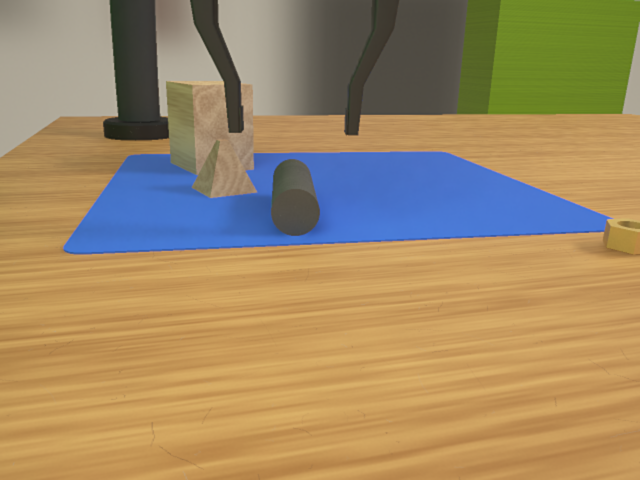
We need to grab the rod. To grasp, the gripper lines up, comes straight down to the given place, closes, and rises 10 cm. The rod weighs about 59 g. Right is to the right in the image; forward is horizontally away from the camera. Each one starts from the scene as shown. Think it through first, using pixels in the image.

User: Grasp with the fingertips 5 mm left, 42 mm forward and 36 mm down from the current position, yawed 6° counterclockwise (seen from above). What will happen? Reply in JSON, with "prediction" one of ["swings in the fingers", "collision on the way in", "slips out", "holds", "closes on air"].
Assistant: Open fingertips: (244, 179) and (332, 178)
Their height above the table: 24 mm
Way in: clear.
The fingers overlap it by 5 mm from their tips.
They meet a corner or a slope.
That's too steep for friction to hold.
Answer: {"prediction": "slips out"}

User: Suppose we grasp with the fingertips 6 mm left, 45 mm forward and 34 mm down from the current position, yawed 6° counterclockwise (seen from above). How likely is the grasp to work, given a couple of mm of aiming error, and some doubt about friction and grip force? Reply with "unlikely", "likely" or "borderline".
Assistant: Open fingertips: (243, 175) and (330, 174)
Their height above the table: 26 mm
Way in: clear.
The fingers overlap it by 3 mm from their tips.
They meet a corner or a slope.
That's too steep for friction to hold.
Answer: unlikely

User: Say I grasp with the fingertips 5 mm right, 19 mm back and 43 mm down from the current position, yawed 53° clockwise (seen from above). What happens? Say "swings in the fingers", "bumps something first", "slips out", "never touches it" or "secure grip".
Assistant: Open fingertips: (272, 201) and (334, 225)
Their height above the table: 18 mm
Way in: a finger hits the rod at (281, 188).
Answer: bumps something first

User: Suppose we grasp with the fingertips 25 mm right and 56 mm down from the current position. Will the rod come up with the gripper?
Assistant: Open fingertips: (285, 225) and (381, 226)
Their height above the table: 5 mm
Way in: a finger hits the rod at (285, 186).
Answer: No

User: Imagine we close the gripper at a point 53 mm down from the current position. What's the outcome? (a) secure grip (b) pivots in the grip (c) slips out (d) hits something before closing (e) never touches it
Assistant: Open fingertips: (244, 219) and (341, 221)
Their height above the table: 8 mm
Way in: clear.
The fingers overlap it by 21 mm from their tips.
Width at the pads: 29 mm
Once gripped, the pads press on it head-on.
Weight: about 59 g
Center of mass: (293, 193), 44 mm horizontally from the middle of where it's gripped
The pads can hold that.
Answer: a

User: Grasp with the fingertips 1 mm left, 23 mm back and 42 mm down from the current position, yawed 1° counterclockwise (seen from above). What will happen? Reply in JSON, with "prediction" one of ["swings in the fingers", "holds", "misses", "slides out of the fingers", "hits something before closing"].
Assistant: Open fingertips: (236, 213) and (341, 214)
Their height above the table: 18 mm
Way in: clear.
Between the pads: nothing. They close 9 mm to the side of it.
Answer: {"prediction": "misses"}

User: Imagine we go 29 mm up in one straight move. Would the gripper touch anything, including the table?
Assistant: Path of the gripper's tip: (293, 132) to (294, 80)
Height above the table: 61 mm to 90 mm
Nothing is in the way.
Answer: No.

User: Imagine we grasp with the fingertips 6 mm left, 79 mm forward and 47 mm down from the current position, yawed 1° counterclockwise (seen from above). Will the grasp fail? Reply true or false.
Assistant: Open fingertips: (249, 182) and (329, 183)
Their height above the table: 13 mm
Way in: clear.
The fingers overlap it by 16 mm from their tips.
Width at the pads: 28 mm
Once gripped, the pads press on it head-on.
Weight: about 59 g
Center of mass: (293, 193), 36 mm horizontally from the middle of where it's gripped
The pads can hold that.
Answer: false
